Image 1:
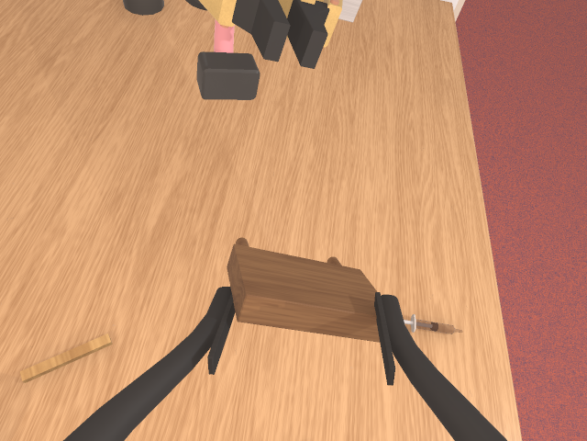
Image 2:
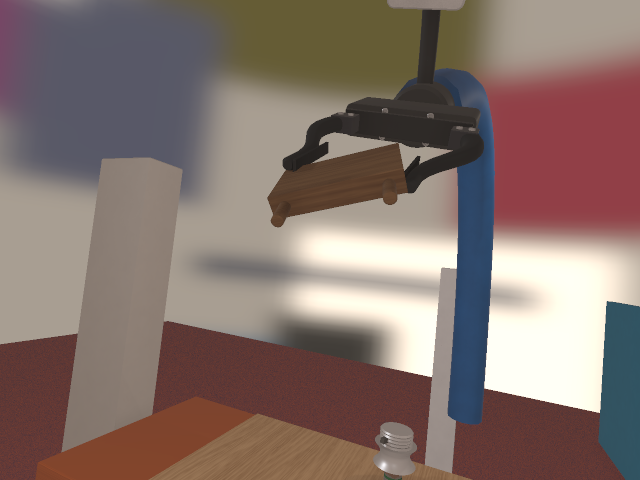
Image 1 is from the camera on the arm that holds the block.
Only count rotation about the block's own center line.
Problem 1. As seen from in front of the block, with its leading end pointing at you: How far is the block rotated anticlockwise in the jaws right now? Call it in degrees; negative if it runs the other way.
18

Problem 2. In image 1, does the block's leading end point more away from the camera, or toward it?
Away

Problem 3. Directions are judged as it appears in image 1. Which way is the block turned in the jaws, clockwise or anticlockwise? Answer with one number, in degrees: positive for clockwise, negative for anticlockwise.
18

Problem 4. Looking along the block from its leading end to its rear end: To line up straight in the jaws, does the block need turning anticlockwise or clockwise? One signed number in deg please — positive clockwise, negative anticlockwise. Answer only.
18

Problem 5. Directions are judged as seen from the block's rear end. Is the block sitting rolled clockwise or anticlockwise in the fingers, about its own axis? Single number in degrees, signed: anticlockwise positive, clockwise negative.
-18
